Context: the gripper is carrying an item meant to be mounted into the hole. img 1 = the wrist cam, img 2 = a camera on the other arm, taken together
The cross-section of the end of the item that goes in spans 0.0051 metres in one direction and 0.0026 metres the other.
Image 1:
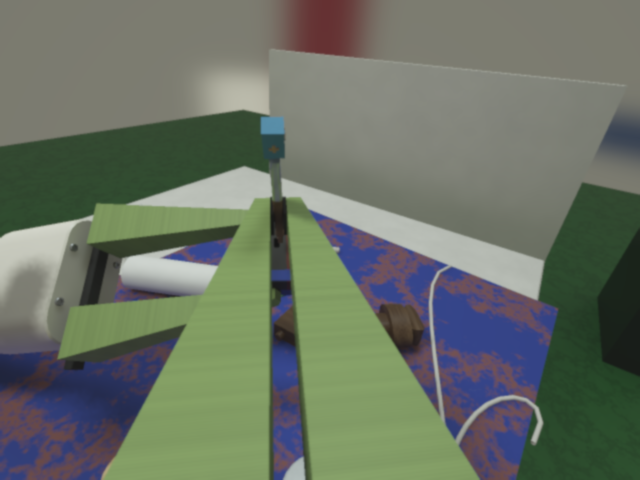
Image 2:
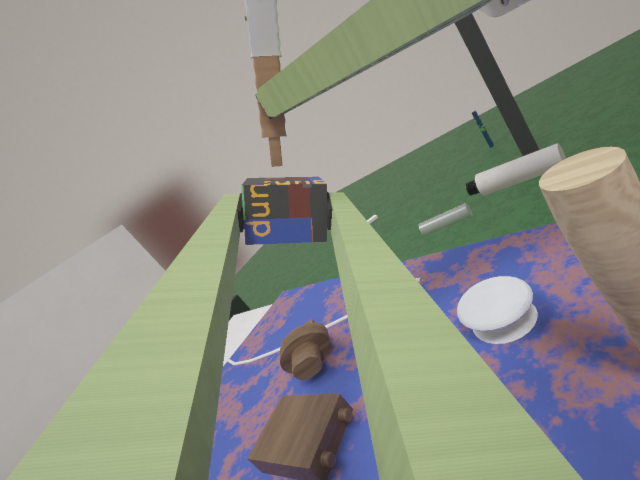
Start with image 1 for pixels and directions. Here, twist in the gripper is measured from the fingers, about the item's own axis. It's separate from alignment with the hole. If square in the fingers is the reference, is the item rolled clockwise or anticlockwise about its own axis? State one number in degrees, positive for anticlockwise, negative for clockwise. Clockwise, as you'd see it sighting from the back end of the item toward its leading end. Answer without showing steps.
0
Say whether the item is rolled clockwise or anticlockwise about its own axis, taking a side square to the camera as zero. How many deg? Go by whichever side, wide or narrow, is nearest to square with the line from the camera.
Can't tell exactly from this view: probably between 9° clockwise and 18° anticlockwise. I'd look again from closer, or from another side.
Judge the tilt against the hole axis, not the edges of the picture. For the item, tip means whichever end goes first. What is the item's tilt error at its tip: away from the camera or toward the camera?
The tip is off by 3° toward the camera.
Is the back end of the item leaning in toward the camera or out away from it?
away
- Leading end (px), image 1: [280, 239]
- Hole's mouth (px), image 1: [276, 242]
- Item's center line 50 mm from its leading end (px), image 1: [276, 180]
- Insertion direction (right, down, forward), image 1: [-0.10, 0.41, 0.91]
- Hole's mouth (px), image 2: [275, 180]
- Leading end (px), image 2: [277, 166]
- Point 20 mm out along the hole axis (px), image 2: [274, 134]
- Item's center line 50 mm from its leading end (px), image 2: [264, 43]
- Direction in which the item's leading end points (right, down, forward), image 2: [0.06, 0.95, 0.30]
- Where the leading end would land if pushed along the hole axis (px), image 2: [277, 180]
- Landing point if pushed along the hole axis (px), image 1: [280, 243]
